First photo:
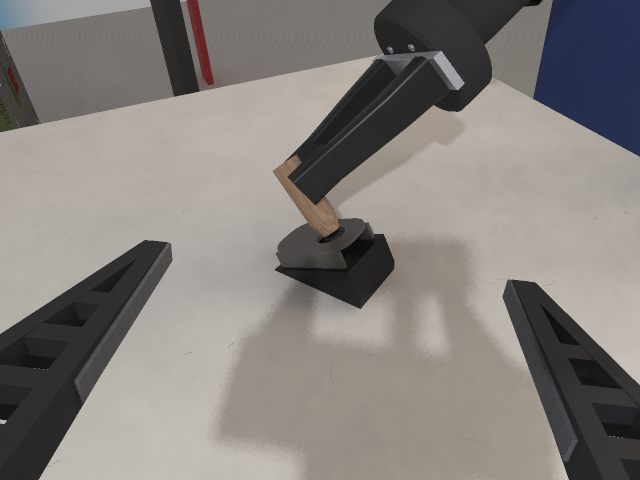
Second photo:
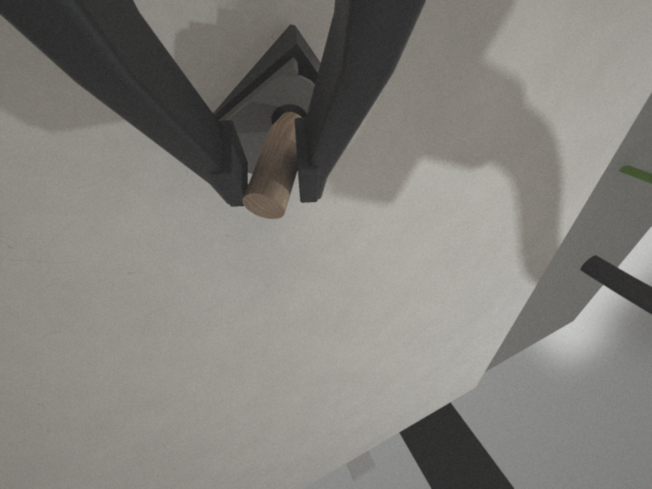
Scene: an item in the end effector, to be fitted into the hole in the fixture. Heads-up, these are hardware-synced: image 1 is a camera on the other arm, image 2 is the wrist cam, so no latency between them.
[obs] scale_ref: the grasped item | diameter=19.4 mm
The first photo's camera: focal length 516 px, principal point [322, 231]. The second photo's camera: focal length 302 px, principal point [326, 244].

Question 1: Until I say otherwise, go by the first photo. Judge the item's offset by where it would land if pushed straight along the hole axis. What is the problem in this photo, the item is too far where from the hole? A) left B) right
B
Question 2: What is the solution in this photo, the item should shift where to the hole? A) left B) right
A
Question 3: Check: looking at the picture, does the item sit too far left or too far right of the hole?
Too far right
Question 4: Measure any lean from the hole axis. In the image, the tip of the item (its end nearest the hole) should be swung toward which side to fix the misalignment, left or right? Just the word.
left
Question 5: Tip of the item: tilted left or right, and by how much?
Right by 10°
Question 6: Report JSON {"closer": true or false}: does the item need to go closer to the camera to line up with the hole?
{"closer": false}
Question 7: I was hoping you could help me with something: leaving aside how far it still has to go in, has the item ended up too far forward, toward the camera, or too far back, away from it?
forward
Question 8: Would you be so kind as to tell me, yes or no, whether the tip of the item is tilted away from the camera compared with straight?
No
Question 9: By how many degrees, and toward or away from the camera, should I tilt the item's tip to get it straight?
15 degrees, away from the camera.
